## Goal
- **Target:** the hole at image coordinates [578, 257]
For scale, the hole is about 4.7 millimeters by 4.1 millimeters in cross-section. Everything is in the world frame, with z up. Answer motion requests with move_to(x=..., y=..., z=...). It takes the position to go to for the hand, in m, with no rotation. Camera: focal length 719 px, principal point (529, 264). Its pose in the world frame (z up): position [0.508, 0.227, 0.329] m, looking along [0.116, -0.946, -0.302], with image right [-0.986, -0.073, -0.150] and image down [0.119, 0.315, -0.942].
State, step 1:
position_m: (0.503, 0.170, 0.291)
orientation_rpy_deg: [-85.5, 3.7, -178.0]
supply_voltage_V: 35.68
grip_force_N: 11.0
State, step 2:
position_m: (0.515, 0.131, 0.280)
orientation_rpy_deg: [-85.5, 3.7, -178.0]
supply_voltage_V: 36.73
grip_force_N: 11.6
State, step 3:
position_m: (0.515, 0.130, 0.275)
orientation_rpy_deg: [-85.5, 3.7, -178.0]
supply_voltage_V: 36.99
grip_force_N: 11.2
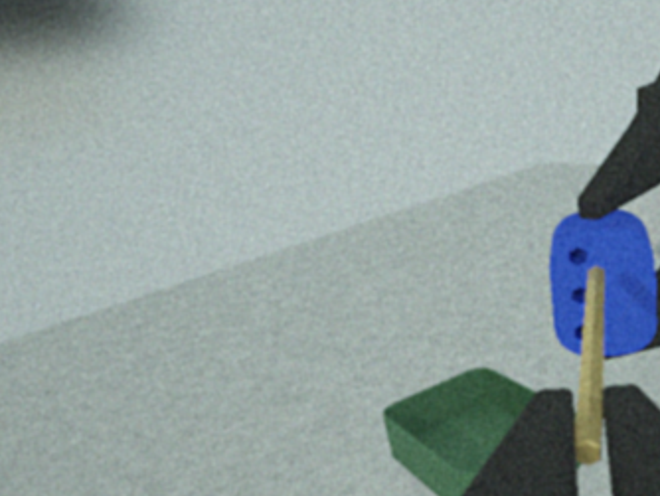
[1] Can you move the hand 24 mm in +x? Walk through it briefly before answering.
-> Now at (0.515, 0.130, 0.275)
Move by (0.024, 0.000, 0.000)
x: 0.515 + 0.024 = 0.539
y: 0.130 + 0.000 = 0.130
z: 0.275 + 0.000 = 0.275
Answer: move_to(x=0.539, y=0.130, z=0.275)

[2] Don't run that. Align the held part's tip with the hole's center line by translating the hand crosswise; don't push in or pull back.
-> move_to(x=0.519, y=0.130, z=0.274)

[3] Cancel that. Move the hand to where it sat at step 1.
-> move_to(x=0.503, y=0.170, z=0.291)
